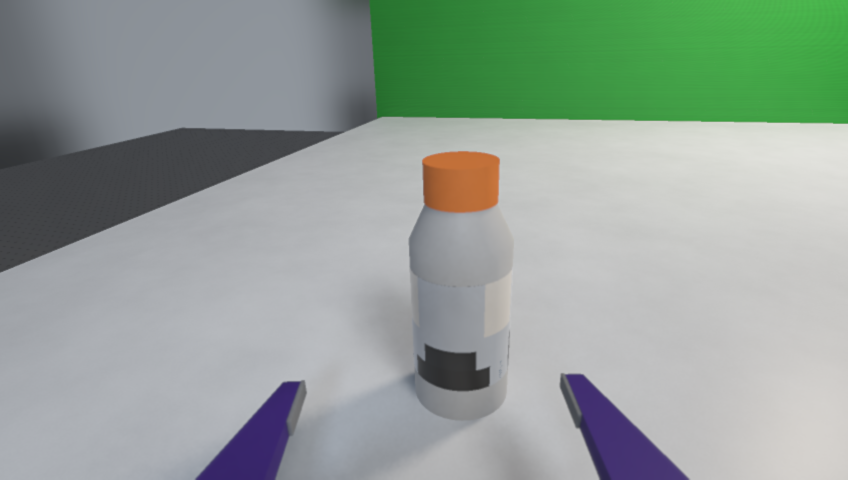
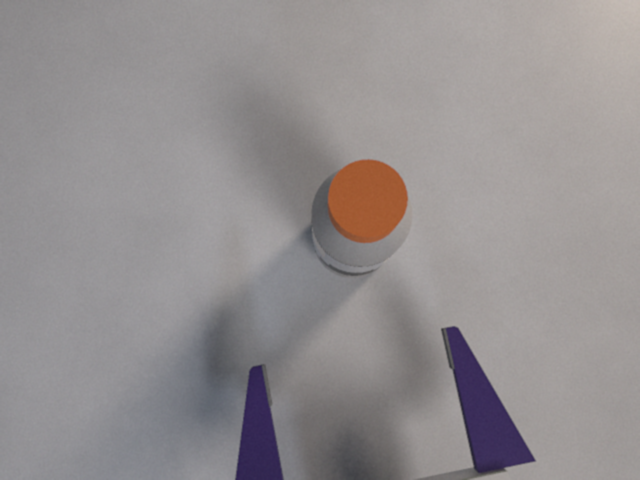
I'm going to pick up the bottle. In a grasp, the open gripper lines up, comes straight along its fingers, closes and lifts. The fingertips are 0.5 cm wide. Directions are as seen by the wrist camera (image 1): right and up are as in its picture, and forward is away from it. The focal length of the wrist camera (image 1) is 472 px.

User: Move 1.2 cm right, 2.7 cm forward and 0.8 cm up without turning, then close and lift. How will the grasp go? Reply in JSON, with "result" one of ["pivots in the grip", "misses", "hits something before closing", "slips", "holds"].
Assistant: {"result": "misses"}
